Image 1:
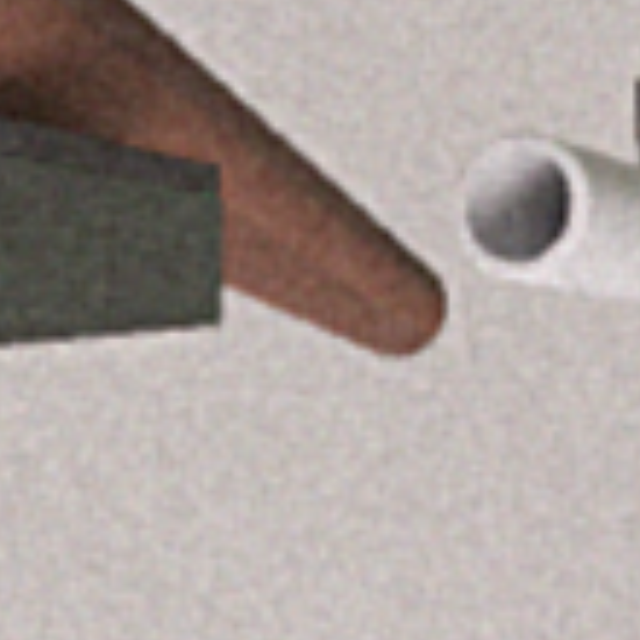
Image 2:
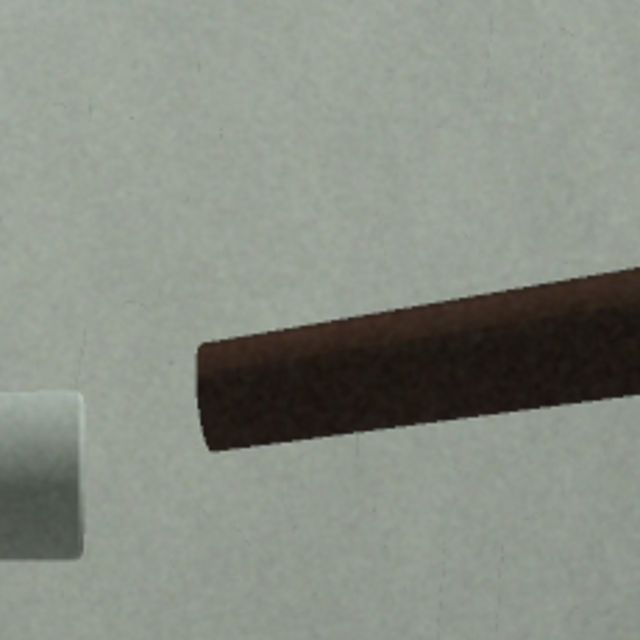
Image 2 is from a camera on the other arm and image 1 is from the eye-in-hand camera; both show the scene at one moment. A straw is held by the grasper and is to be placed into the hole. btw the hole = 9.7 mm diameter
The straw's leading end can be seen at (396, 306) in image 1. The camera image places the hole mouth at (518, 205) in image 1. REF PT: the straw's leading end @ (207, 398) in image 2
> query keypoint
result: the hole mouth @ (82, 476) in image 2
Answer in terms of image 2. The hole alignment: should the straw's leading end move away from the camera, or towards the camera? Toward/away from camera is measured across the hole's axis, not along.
towards
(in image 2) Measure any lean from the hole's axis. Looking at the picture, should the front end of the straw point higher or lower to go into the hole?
higher
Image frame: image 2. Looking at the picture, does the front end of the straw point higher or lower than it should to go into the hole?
lower
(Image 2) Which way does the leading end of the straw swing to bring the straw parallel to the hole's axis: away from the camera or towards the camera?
towards
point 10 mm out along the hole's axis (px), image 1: (467, 192)
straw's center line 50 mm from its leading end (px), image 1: (295, 240)
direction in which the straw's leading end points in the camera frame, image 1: [0.11, -0.01, 0.99]
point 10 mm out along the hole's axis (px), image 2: (224, 474)
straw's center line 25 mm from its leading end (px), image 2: (574, 341)
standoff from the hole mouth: 10 mm
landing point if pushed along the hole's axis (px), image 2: (78, 401)
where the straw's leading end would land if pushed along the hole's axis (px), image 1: (449, 313)
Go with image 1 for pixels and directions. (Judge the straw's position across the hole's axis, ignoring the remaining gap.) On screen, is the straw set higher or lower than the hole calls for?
lower
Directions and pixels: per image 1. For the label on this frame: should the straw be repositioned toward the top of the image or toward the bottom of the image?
Top
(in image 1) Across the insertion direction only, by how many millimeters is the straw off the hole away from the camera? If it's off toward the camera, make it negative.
+4 mm
